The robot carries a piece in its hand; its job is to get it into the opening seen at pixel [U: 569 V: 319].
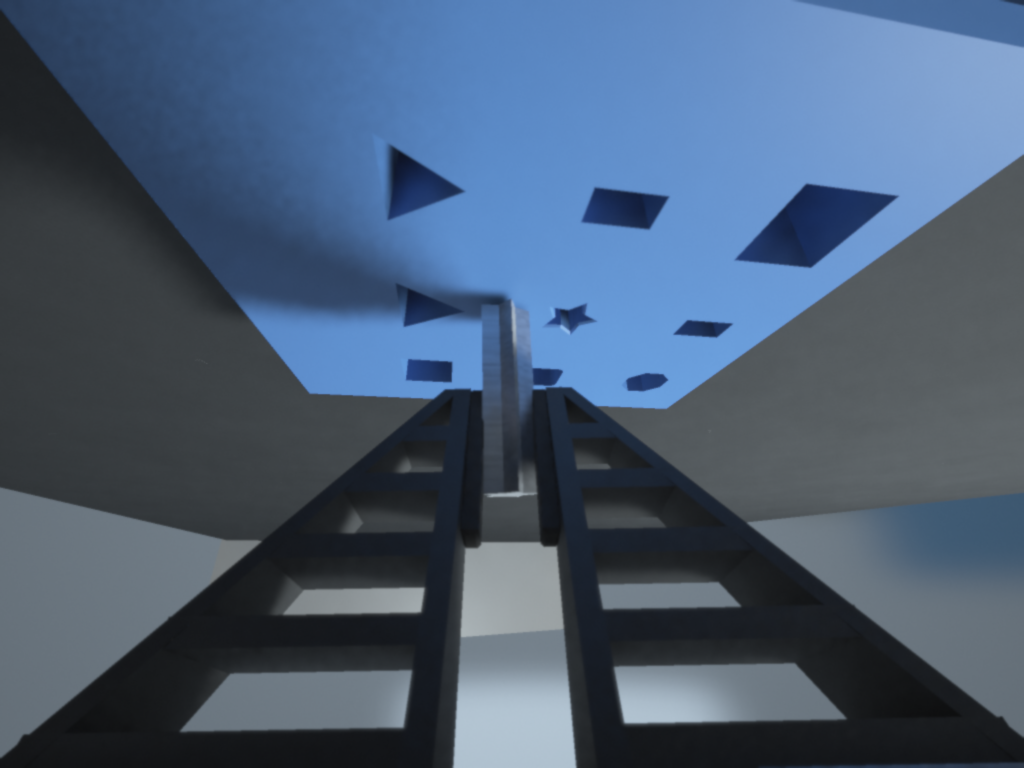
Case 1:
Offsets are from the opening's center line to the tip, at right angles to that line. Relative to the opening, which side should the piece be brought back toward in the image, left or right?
Right

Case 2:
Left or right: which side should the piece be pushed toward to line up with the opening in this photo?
right

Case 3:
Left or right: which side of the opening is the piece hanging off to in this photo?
left

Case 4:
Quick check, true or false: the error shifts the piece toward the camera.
True

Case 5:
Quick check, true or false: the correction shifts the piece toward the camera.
False

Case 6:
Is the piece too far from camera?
No

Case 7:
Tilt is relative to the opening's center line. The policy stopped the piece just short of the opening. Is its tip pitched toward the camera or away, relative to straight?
Its tip is pitched toward the camera.

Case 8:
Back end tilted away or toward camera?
away

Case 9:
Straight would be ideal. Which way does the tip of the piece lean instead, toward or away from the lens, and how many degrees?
Toward the lens, 4°

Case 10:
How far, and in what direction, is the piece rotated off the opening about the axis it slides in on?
9 degrees counterclockwise
